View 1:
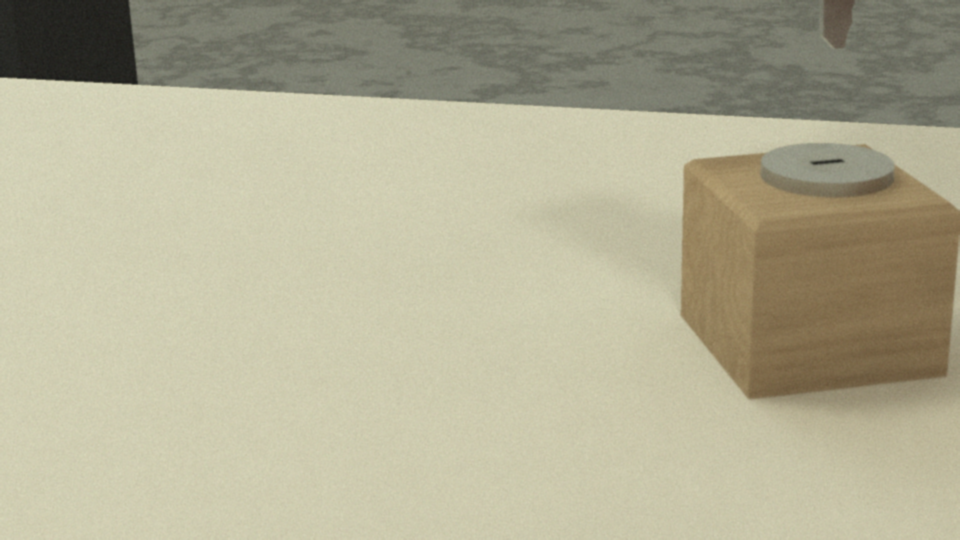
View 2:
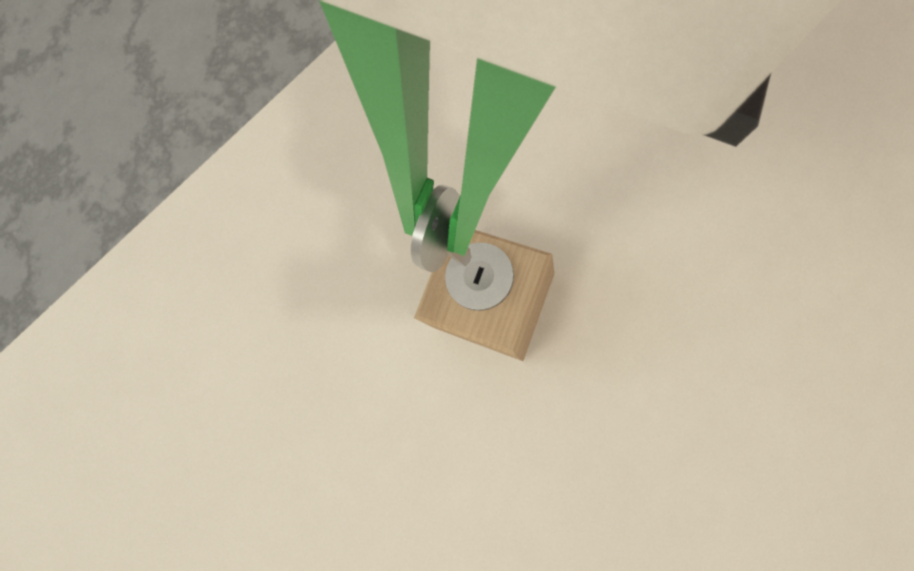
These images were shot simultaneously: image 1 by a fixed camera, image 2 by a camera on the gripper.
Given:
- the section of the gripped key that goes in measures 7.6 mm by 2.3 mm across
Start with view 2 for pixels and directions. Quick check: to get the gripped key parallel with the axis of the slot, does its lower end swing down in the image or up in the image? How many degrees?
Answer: down, 1°

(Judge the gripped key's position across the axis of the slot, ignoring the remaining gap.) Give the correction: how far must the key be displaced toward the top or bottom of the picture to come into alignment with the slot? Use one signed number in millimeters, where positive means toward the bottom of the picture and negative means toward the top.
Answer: +1 mm

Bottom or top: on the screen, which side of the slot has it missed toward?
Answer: top

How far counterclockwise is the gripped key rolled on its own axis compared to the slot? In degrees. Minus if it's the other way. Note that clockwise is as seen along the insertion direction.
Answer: -1
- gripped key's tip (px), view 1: (837, 47)
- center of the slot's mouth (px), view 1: (827, 162)
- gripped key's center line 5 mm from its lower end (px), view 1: (837, 25)
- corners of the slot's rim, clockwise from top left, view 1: (809, 161), (841, 159), (845, 162), (813, 165)
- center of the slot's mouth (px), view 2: (478, 275)
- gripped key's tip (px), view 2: (468, 258)
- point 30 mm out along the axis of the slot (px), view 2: (465, 258)
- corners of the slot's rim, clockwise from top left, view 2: (479, 266), (484, 268), (478, 284), (472, 283)
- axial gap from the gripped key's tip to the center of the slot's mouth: 2.7 cm
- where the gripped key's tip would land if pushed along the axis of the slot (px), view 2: (479, 273)
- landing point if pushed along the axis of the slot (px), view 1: (831, 161)
